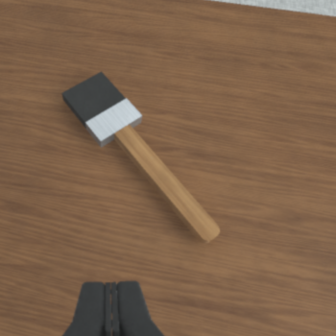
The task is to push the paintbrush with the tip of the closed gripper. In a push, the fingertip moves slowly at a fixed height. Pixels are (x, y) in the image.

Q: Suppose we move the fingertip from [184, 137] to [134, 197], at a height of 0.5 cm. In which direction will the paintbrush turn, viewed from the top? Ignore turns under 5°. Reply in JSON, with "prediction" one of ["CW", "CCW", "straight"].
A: {"prediction": "CW"}
